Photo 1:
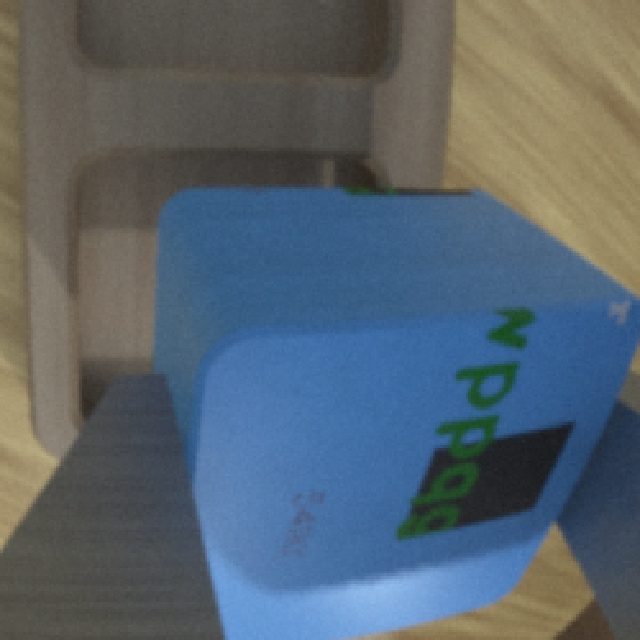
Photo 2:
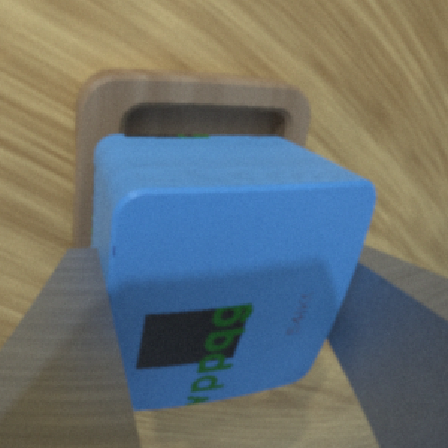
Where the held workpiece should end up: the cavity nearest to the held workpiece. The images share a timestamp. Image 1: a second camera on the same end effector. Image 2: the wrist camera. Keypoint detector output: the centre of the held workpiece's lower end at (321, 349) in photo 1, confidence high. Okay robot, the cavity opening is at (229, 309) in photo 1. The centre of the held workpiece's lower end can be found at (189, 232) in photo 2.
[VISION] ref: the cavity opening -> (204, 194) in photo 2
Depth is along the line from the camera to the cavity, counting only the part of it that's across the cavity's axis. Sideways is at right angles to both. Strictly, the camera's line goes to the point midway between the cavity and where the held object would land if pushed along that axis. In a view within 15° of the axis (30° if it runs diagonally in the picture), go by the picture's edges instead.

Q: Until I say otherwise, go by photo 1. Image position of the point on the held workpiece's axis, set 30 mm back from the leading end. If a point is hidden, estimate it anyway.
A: (387, 472)
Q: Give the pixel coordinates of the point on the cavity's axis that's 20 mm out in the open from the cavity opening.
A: (251, 358)
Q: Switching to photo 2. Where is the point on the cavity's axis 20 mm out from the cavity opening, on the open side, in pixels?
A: (227, 225)
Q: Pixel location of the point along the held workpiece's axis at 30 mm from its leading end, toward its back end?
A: (229, 294)
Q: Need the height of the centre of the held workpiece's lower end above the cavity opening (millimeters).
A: 20.5 mm
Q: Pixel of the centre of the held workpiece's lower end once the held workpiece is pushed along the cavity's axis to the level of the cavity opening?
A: (171, 198)
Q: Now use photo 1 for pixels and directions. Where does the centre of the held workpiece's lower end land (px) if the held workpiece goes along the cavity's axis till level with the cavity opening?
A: (288, 301)
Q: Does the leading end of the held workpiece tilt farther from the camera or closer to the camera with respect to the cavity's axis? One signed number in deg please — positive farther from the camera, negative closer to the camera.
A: -5
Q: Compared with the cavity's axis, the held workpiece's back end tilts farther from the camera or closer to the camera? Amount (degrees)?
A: farther, 5 degrees
